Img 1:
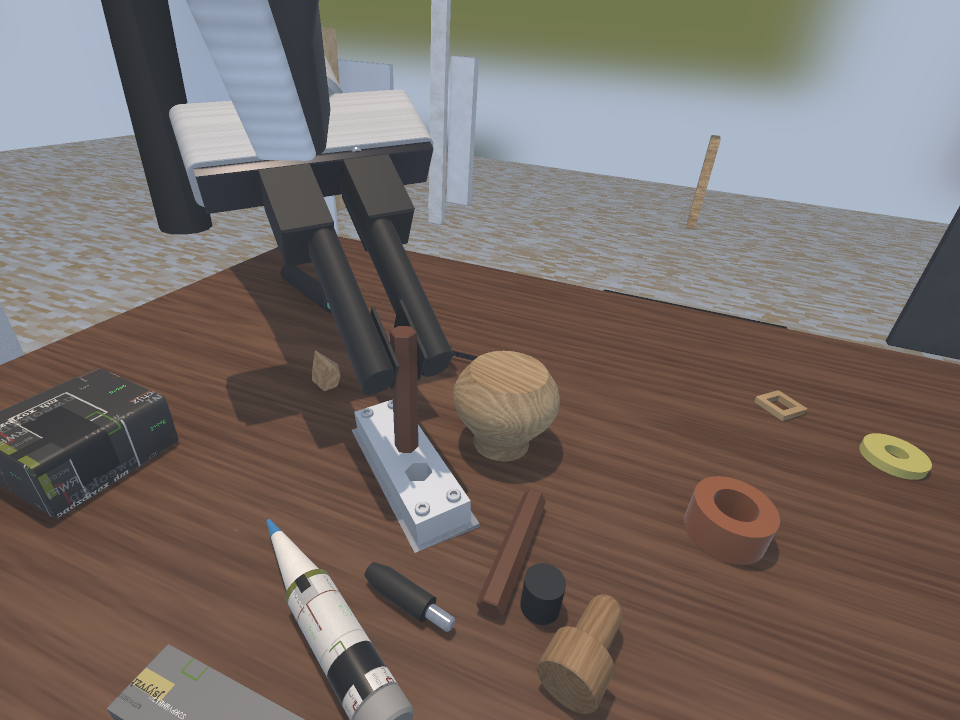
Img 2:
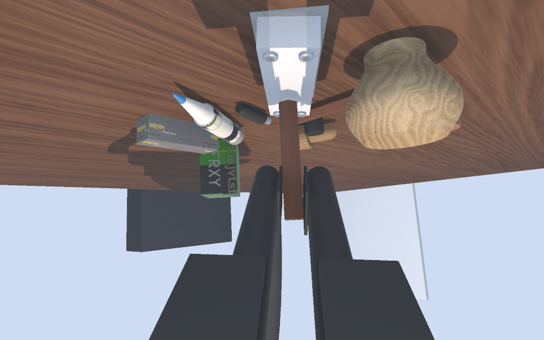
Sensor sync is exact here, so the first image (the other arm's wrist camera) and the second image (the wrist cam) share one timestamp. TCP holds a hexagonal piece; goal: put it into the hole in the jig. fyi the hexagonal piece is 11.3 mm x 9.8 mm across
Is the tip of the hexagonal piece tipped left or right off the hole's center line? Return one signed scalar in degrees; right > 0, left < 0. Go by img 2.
-4
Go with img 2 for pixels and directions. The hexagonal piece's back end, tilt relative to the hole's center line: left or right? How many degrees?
Right, 4°
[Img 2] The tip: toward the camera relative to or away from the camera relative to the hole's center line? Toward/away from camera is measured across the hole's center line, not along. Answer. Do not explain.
Toward
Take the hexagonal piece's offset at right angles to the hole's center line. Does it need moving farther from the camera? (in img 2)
Yes.
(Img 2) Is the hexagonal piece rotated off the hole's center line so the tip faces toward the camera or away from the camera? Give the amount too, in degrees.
Away, 1°
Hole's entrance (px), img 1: (418, 471)
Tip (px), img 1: (406, 446)
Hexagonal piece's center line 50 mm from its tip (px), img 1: (403, 357)
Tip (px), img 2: (287, 103)
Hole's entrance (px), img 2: (289, 100)
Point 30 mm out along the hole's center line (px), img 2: (288, 150)
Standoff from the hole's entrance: 6.3 mm
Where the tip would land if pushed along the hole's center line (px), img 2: (287, 92)
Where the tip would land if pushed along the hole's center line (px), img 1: (407, 456)
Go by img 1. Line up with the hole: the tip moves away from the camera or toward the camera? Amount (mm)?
Toward, 11.3 mm
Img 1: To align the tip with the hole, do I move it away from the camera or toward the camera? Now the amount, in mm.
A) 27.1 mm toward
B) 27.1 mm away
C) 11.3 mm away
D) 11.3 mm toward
D
